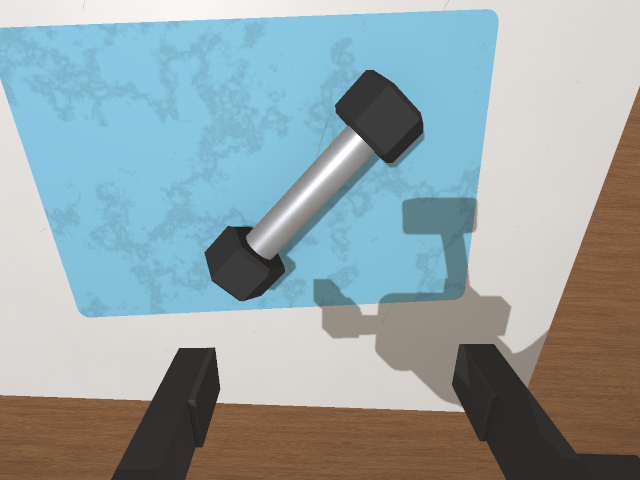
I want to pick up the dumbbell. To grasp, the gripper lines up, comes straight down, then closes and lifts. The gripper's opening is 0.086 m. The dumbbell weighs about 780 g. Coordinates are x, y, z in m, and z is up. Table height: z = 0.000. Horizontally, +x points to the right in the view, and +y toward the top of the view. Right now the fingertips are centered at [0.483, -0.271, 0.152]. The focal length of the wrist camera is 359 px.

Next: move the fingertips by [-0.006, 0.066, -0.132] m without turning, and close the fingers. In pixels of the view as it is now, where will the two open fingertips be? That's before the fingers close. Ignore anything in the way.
[246, 139] and [381, 140]

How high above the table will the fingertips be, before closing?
0.020 m

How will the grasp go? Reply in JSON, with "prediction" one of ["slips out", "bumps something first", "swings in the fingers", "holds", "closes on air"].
{"prediction": "bumps something first"}
